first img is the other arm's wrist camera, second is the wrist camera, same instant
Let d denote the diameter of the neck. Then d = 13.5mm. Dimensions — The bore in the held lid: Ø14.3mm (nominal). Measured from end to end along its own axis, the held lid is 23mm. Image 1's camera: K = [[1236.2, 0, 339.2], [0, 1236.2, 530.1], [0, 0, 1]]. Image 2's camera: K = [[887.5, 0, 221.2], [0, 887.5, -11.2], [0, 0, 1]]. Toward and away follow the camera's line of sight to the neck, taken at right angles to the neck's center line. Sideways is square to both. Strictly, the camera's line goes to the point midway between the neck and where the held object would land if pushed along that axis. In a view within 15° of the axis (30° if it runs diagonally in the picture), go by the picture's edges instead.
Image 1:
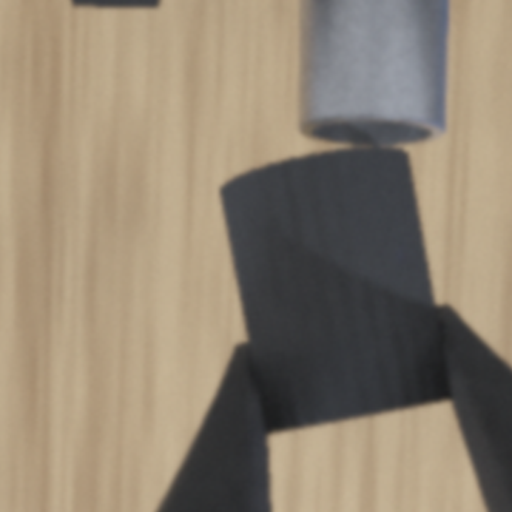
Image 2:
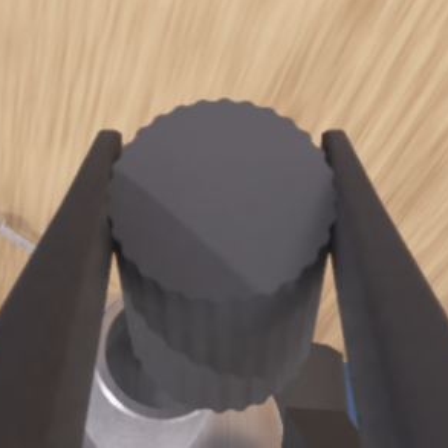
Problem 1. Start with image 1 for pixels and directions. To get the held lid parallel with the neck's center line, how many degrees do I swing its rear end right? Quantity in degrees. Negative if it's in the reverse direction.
-11

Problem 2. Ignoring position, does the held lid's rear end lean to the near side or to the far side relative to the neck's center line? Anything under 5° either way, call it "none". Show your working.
If it were straight, the held lid would be seen about 81° from end-on
It's seen about 79° from end-on
Its rear end leans 81 - 79 = 2° to the near side, so its leading end points to the far side
Answer: none

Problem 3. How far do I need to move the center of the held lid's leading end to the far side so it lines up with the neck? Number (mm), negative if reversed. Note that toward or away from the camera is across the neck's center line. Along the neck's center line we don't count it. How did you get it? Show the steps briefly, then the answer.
Image 1: leading end at (314, 174), neck at (371, 133)
Image 2: leading end at (221, 315), neck at (161, 349)
Let g be the gap along the axis, d the offset away from image 1's camera, and s the offset to the right in image 1
s ≈ -5.2 mm
In image 1 it looks 3.6 mm out along the axis: 0.98 g + 0.19 d = 3.6
In image 2 it looks 4.8 mm out along the axis: 0.41 g + 0.87 d - 0.26 s = 4.8
Solving: g = 3.2 mm, d = 2.5 mm
Answer: -2.5
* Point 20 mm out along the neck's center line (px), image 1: (367, 356)
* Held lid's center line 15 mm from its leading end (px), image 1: (343, 334)
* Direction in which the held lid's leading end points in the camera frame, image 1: [-0.18, -0.98, -0.08]
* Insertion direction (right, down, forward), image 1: [0.01, -0.99, -0.12]
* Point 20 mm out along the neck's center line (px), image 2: (199, 246)
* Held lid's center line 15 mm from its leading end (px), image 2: (221, 240)
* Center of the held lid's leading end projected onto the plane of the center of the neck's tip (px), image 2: (215, 330)
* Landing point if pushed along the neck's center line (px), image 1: (314, 138)
